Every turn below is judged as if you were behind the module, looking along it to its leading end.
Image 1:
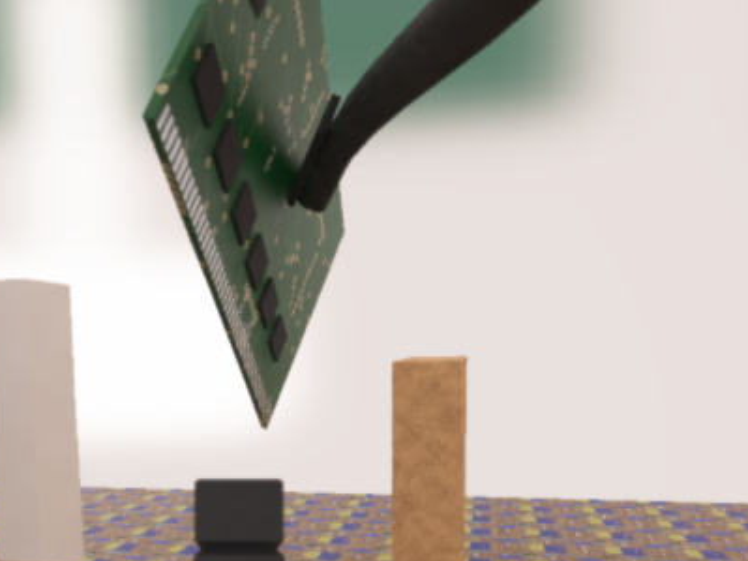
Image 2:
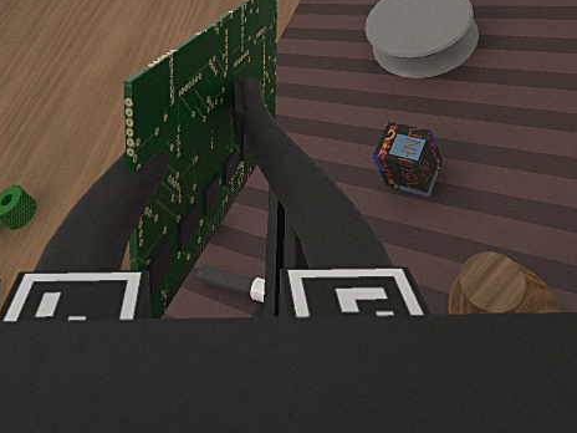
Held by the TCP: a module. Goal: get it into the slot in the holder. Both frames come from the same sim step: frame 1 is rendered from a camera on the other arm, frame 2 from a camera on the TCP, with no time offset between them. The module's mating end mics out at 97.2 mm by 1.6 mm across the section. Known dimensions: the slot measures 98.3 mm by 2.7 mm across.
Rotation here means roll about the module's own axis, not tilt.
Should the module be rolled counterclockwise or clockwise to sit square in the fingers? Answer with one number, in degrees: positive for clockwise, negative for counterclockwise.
-21
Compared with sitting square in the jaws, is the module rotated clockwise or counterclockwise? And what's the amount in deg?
21° clockwise
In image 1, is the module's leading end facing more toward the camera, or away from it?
toward
